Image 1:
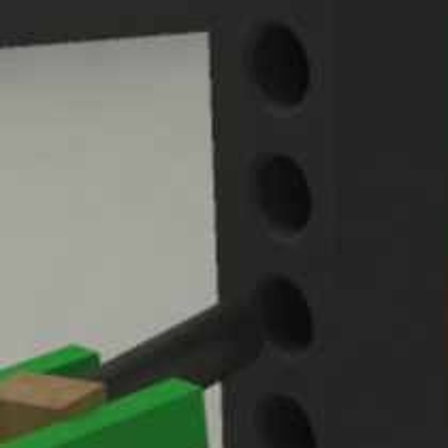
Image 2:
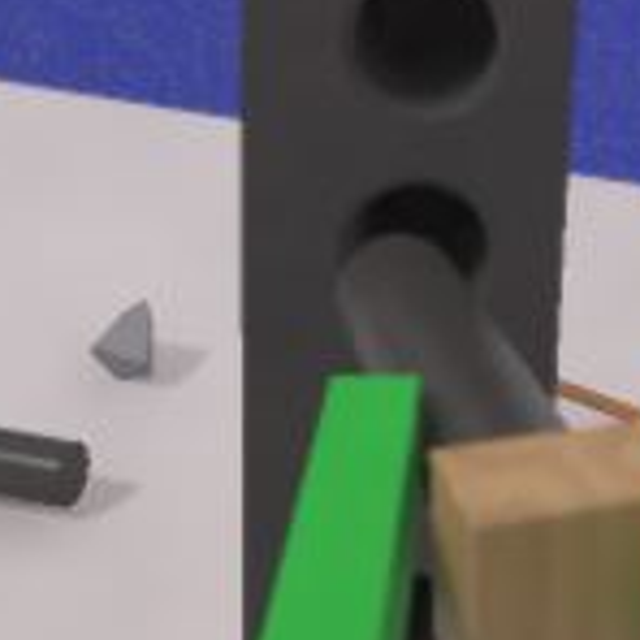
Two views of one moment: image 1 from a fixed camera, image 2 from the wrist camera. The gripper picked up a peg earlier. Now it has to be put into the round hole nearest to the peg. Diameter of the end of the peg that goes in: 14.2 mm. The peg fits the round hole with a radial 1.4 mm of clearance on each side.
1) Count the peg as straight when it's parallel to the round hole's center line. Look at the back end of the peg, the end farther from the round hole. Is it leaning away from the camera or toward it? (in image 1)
Toward it
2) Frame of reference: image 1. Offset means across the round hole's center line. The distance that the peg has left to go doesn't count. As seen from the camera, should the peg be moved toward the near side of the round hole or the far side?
near
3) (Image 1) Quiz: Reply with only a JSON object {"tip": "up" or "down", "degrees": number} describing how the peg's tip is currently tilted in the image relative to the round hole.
{"tip": "up", "degrees": 7}
